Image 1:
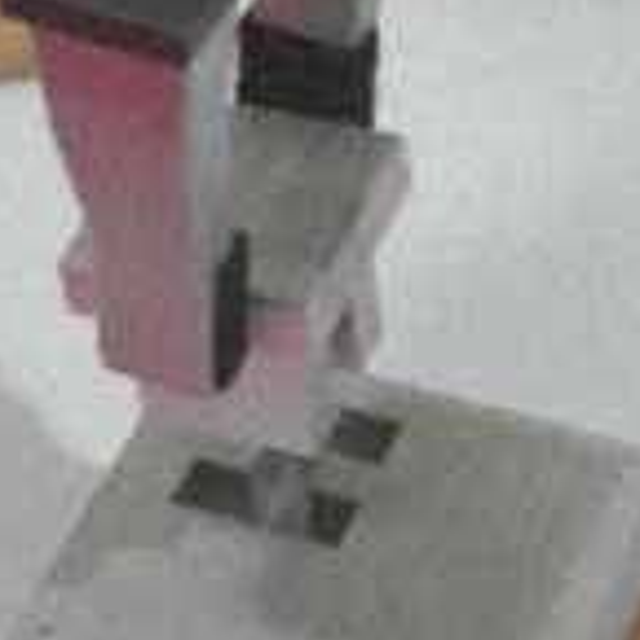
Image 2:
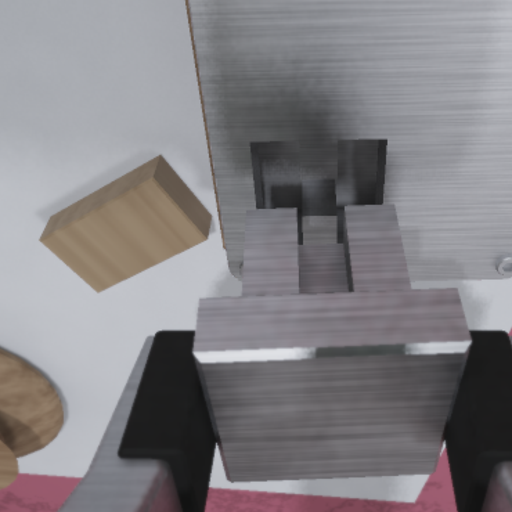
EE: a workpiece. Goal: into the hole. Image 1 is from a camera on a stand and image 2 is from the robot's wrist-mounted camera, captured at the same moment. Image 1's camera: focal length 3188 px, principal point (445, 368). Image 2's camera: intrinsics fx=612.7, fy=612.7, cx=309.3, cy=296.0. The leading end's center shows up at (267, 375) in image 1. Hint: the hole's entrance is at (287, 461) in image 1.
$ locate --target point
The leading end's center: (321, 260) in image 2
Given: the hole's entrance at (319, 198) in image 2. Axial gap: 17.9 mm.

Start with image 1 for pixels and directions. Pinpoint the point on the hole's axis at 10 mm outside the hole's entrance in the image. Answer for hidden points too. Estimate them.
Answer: (284, 416)
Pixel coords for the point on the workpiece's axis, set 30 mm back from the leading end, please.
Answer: (238, 227)
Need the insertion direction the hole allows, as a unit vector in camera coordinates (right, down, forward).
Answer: [0.02, 0.70, 0.72]
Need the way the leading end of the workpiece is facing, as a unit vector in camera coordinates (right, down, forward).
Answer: [0.09, 0.69, 0.72]
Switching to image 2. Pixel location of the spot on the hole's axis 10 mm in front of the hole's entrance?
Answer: (320, 226)
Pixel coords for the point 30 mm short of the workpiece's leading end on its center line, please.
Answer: (329, 390)
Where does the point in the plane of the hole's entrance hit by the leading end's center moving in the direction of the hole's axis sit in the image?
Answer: (319, 206)
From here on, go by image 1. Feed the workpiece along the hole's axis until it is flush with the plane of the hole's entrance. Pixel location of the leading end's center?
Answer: (274, 458)
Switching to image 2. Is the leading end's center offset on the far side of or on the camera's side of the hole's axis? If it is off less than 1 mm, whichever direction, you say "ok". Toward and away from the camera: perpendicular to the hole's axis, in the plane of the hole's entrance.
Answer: Far side
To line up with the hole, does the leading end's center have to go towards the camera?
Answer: Yes
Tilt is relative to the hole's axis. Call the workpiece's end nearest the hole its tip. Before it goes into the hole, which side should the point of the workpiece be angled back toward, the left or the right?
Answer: It should be angled back toward the right.
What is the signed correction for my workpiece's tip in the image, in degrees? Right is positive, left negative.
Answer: 2°
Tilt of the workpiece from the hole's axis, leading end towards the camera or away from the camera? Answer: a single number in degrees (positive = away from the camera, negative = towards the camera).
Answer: -4
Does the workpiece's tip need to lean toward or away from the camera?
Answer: It needs to lean away from the camera.
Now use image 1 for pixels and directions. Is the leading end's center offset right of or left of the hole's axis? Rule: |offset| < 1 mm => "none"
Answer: Left
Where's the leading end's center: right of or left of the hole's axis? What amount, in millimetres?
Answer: Left, 2.0 mm
